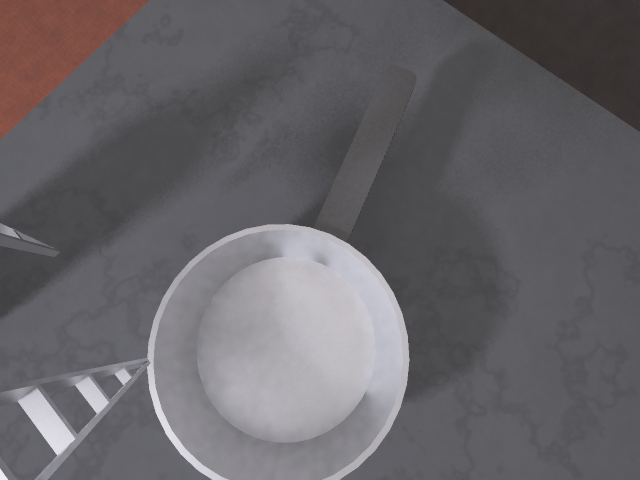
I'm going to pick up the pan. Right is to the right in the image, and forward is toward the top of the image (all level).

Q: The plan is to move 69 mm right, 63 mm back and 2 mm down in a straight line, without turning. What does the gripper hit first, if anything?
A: Nothing
